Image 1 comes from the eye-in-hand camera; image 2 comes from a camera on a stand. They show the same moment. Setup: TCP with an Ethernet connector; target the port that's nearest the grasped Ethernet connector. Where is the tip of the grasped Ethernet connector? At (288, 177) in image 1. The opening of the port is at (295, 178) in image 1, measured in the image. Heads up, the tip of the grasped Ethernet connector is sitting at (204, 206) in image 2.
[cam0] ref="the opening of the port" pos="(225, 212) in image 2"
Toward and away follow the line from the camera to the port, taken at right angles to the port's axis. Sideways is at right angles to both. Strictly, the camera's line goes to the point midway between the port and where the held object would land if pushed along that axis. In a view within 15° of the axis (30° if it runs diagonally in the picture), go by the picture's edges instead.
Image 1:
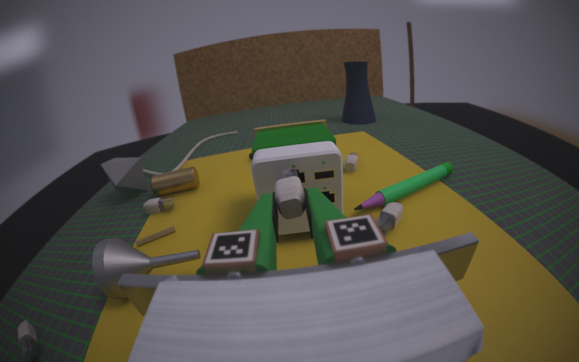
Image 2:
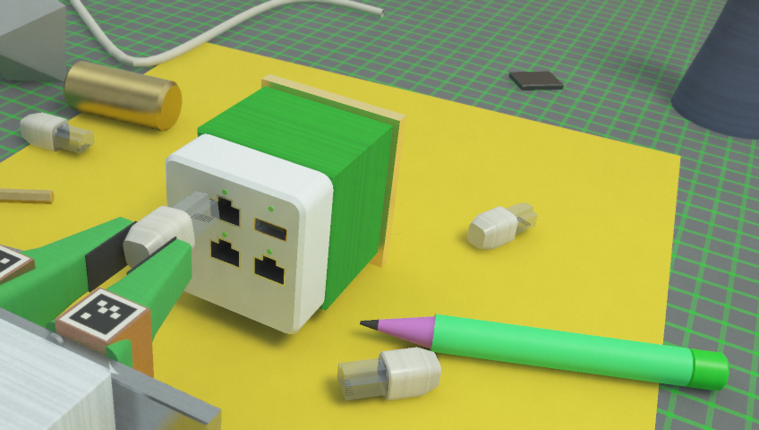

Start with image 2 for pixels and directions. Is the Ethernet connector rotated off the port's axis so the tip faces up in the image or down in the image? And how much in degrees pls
0.0°
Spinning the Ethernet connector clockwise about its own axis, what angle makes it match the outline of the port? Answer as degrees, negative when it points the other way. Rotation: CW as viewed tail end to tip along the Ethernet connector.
7.7
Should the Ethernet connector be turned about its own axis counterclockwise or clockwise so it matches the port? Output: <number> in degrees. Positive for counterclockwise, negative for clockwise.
-7.7
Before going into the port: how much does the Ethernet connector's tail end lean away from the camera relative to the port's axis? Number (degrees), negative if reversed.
0.0
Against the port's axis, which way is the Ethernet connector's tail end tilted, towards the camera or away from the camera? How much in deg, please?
0.0°
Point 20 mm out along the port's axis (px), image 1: (297, 194)
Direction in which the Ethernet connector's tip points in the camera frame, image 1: [-0.04, -0.44, 0.90]
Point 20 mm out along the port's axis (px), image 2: (189, 240)
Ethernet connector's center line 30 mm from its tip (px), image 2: (147, 249)
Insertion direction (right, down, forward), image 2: [0.43, -0.45, 0.78]
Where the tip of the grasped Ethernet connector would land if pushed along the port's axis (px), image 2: (215, 198)
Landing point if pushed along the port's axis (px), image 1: (287, 172)
